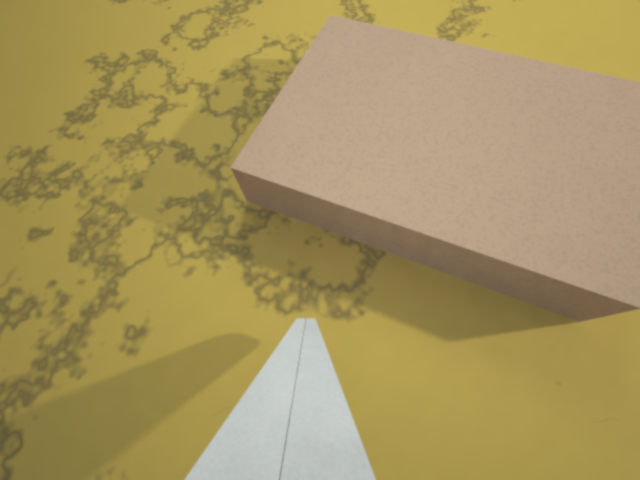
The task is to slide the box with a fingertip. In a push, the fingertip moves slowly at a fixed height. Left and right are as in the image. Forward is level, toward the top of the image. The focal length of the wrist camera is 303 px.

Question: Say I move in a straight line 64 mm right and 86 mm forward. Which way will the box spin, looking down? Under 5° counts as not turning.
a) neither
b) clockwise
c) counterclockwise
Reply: a
